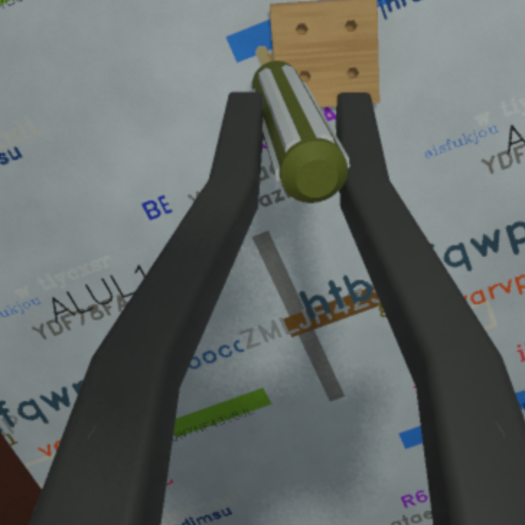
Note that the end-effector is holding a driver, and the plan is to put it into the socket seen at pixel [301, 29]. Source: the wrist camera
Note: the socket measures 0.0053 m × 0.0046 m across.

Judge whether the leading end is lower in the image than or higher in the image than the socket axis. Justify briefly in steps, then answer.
Leading end at (261, 51), socket at (301, 29)
Gap along the axis ≈ 35.1 mm
Pushed straight in, it lands at (264, 36)
Its miss has a component of 6.2 px toward the bottom of the picture
Scale that way ≈ 2.36 px/mm
Offset = 6.2 / 2.36 = 2.6 mm
Answer: lower
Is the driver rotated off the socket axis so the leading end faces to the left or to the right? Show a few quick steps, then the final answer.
Leading end at (261, 51)
50 mm back along its center line: (281, 95)
If it were straight, that would be at (257, 83)
The difference has a component of 23.6 px to the right
At about 3.4 px/mm, that's 23.6 / 3.4 = 6.9 mm
Its tail end leans asin(6.9 / 50) = 8° that way, so its leading end points to the left
Answer: left
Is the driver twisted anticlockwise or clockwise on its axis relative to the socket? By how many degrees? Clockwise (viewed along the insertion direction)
Unclear from this view: somewhere between 15° clockwise and 14° anticlockwise. I'd look again from closer, or from another side.
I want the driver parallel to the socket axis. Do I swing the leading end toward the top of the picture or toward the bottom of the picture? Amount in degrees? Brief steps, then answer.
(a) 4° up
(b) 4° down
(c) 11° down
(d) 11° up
Leading end at (261, 51)
50 mm back along its center line: (281, 95)
If it were straight, that would be at (257, 83)
The difference has a component of 13.0 px toward the bottom of the picture
At about 3.3 px/mm, that's 13.0 / 3.3 = 3.9 mm
Its tail end leans asin(3.9 / 50) = 4° that way, so its leading end points toward the top of the picture
Answer: b
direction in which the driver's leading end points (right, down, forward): [-0.19, -0.39, 0.90]
